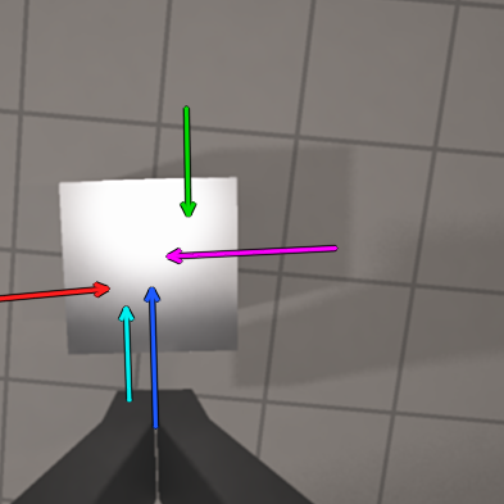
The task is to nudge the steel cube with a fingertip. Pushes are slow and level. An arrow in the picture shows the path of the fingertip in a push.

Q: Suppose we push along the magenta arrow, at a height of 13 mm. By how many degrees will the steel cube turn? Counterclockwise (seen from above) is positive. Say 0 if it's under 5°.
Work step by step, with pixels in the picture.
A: The push goes from (335, 248) to (169, 256).
In the picture, it goes mostly left.
The center of mass is at (150, 259).
The push's line passes through the center of mass.
Pushing left, through the center of mass, slides it with almost no turn.
Answer: 0
